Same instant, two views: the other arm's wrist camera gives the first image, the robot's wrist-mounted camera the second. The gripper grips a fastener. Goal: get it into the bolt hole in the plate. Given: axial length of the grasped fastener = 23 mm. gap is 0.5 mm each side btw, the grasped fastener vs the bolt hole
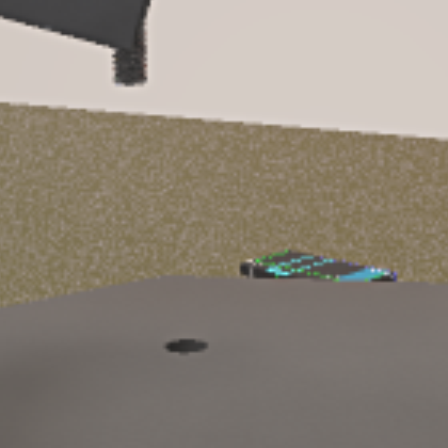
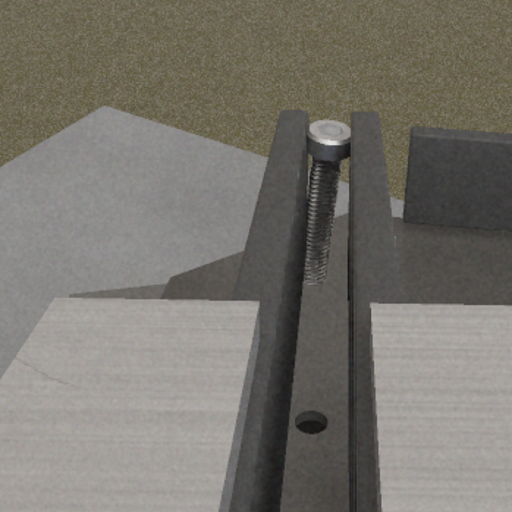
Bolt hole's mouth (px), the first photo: x=185, y=346
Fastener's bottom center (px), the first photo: x=130, y=82
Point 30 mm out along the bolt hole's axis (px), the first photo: x=183, y=89
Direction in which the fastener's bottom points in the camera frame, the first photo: [-0.01, 0.97, 0.26]
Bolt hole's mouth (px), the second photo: x=311, y=422
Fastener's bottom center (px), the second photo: x=311, y=277
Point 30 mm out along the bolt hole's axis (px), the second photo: x=317, y=256
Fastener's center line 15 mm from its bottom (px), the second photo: x=323, y=182
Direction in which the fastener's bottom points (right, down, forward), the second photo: [-0.12, 0.88, 0.45]
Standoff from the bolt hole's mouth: 30.7 mm
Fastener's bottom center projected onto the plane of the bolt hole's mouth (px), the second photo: x=305, y=450
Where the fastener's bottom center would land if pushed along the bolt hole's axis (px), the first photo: x=134, y=345
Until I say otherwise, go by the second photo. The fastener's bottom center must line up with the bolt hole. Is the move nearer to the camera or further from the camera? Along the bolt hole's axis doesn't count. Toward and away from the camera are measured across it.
Further
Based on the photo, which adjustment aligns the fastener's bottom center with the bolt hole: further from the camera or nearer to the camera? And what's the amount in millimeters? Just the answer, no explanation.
5.9 mm further
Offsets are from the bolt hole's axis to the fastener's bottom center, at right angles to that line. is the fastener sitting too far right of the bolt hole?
no
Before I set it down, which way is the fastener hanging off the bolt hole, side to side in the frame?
Left
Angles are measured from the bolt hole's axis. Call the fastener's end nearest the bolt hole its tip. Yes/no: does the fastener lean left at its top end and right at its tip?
no
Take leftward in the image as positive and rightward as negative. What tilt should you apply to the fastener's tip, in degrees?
-5°
